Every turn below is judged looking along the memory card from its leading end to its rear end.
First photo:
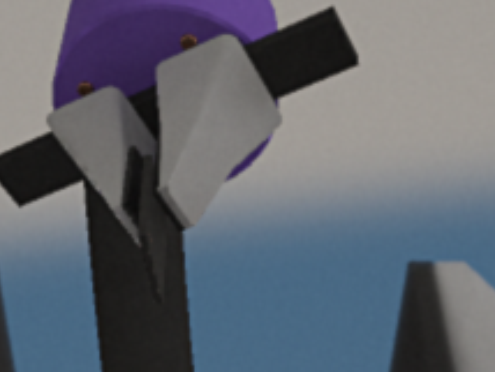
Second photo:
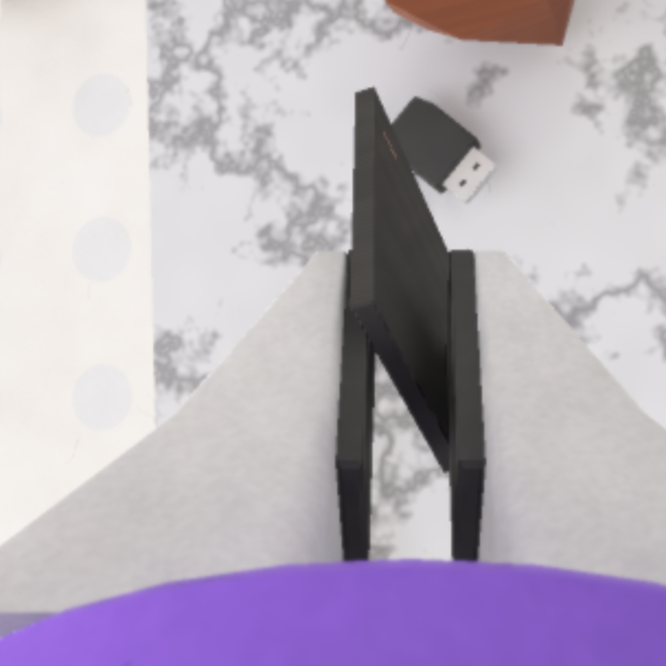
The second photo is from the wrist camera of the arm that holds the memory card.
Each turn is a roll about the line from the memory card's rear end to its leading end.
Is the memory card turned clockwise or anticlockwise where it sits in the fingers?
clockwise

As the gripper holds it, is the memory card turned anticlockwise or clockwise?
clockwise
